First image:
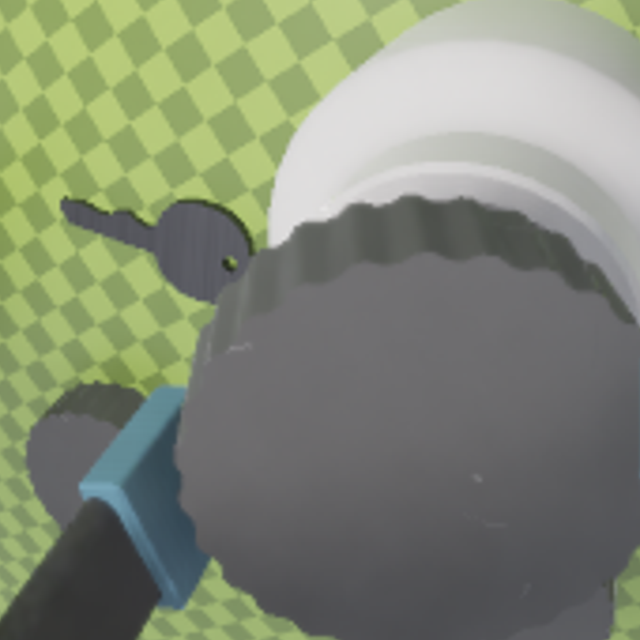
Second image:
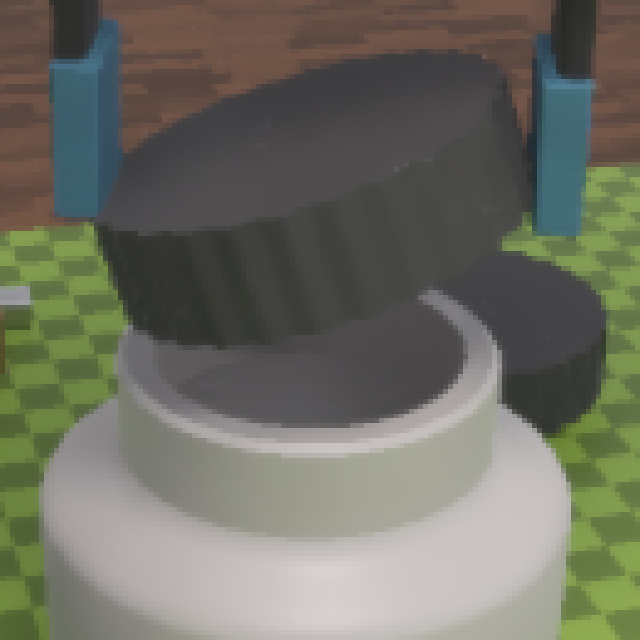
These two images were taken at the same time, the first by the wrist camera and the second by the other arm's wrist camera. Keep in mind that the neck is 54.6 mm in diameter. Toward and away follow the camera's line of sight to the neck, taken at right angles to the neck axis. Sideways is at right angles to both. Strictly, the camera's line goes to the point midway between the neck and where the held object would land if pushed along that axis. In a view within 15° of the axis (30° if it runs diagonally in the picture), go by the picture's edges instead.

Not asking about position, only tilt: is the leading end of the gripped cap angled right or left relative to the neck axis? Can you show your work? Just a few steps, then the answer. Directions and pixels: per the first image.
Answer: Leading end at (420, 408)
10 mm back along its center line: (430, 455)
If it were straight, that would be at (403, 455)
The difference has a component of 25.4 px right
At about 8.44 px/mm, that's 25.4 / 8.44 = 3.0 mm
Its back end leans asin(3.0 / 10) = 17° that way, so its leading end points left
Answer: left
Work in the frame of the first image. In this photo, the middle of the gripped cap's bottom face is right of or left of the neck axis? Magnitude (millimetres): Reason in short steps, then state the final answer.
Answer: Leading end at (420, 408), neck at (461, 342)
Gap along the axis ≈ 16.7 mm
Pushed straight on, it lands at (445, 343)
Its miss has a component of 15.1 px left
Scale that way ≈ 6.96 px/mm
Offset = 15.1 / 6.96 = 2.2 mm
Answer: left, 2.2 mm
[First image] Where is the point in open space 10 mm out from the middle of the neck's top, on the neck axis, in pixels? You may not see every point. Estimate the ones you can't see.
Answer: (448, 380)
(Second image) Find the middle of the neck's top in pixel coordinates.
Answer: (308, 346)
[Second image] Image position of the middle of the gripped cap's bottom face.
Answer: (328, 241)
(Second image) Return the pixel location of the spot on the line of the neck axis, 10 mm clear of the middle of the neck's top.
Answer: (310, 283)
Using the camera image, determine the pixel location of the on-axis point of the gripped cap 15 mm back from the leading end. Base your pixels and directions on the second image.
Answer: (296, 142)
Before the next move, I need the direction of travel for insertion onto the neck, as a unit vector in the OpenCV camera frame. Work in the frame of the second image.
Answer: [-0.02, 0.91, 0.42]
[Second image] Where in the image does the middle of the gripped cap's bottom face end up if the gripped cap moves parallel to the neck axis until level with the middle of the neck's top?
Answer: (326, 347)
